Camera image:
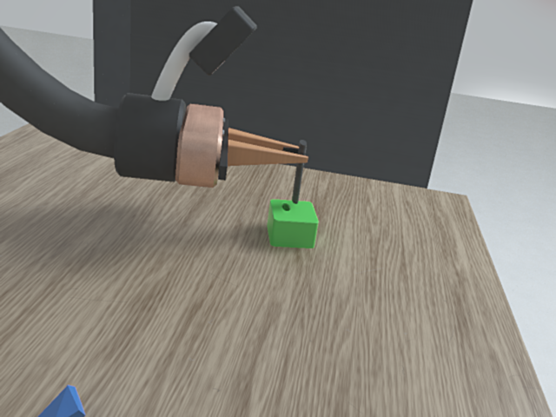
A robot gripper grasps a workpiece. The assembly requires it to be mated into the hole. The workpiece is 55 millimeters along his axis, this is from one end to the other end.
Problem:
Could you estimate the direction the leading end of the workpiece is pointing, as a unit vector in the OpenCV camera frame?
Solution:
[-0.12, 0.91, 0.40]
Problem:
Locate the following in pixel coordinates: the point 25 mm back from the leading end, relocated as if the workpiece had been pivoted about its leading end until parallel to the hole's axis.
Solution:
[298, 174]
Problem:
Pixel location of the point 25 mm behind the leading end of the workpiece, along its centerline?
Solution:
[298, 174]
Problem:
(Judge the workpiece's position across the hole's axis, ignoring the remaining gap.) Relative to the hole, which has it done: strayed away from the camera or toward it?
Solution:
away
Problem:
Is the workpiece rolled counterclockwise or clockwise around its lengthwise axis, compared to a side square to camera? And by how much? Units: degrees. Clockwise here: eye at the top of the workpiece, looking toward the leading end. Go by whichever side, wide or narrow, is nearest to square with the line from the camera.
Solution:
Unclear from this view: somewhere between 7.0° clockwise and 23.0° counterclockwise. I'd look again from closer, or from another side.
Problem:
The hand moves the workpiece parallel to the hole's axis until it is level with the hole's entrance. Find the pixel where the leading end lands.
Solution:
[294, 205]
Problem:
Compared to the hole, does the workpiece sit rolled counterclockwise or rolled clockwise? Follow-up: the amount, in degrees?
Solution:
Can't tell exactly from this view: somewhere between 6.0° clockwise and 23.0° counterclockwise. A closer look or another angle would help.
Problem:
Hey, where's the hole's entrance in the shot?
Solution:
[286, 207]
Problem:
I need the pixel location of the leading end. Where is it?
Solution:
[295, 200]
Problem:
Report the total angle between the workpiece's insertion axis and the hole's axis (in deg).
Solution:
0.0
